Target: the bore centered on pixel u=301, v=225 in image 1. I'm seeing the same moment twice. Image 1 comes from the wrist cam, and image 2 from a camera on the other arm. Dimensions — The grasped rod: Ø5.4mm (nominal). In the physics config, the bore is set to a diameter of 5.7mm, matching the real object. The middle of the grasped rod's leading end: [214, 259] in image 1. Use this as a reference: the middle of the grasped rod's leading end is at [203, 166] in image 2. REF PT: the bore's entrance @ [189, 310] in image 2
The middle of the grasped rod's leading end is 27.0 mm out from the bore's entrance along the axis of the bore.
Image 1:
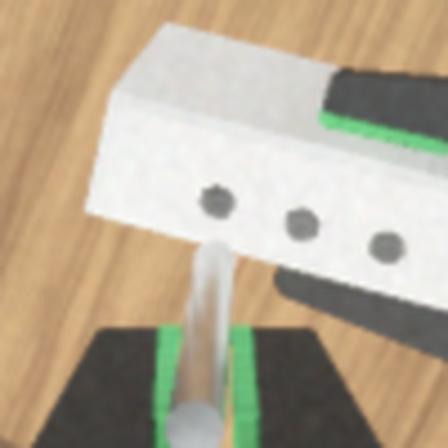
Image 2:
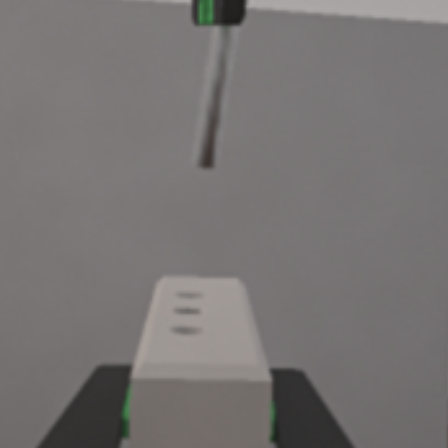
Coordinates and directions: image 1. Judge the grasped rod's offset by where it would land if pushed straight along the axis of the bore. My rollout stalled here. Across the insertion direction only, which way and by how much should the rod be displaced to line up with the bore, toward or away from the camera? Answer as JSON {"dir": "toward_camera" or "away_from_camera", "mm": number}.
{"dir": "away_from_camera", "mm": 2.5}

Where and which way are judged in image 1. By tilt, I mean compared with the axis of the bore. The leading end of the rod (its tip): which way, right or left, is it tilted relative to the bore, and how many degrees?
Left, 3°

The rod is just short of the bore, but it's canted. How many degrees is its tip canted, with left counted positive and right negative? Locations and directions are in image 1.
+3°

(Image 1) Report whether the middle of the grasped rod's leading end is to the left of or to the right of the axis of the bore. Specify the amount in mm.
left, 11.1 mm

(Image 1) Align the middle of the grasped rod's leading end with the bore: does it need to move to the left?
no

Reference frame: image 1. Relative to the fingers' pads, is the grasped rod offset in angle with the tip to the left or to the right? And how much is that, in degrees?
right, 2°

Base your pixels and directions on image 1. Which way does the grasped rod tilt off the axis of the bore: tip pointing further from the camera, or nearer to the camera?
further
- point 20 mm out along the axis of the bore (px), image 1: [294, 275]
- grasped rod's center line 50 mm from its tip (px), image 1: [198, 399]
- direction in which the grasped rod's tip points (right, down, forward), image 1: [0.06, -0.13, 0.99]
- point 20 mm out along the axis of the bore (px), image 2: [191, 206]
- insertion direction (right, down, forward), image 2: [-0.02, 0.99, 0.13]
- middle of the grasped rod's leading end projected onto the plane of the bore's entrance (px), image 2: [200, 297]
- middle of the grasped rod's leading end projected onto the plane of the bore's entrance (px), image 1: [234, 193]

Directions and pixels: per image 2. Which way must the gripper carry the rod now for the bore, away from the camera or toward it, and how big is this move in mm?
Toward the camera, 11.2 mm.

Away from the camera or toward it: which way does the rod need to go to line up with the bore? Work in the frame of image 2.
toward

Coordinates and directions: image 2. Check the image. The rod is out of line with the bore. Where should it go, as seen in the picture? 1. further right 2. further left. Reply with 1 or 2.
2

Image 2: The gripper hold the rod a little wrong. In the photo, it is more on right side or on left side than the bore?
Right side

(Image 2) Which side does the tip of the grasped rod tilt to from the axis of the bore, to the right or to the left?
left
